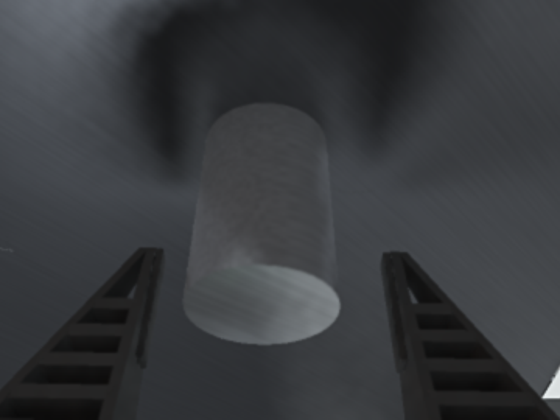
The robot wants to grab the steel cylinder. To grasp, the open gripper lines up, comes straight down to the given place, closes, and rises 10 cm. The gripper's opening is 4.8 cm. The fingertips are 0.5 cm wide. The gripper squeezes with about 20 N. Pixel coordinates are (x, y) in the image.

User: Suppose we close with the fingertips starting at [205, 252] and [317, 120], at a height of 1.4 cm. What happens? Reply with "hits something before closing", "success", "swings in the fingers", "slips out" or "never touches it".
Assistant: success
